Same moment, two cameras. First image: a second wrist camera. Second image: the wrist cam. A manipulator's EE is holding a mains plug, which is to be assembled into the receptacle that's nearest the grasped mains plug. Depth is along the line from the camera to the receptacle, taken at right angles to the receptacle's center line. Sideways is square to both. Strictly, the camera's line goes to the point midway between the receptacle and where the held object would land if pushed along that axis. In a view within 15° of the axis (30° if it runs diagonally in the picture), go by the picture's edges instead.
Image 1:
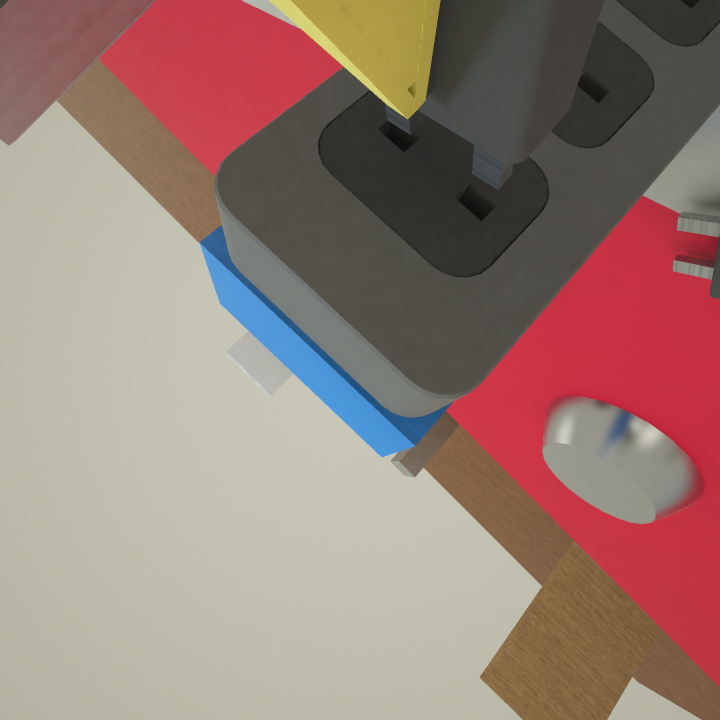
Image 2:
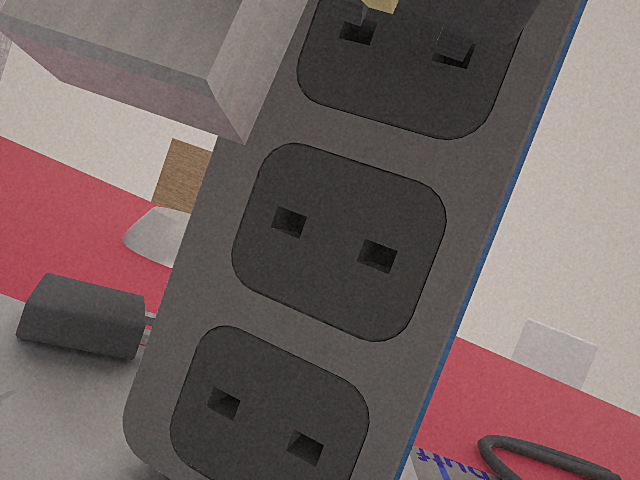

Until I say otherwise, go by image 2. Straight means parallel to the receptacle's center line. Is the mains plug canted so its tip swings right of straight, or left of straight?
Left
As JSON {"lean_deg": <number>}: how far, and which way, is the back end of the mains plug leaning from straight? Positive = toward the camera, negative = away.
{"lean_deg": -2}
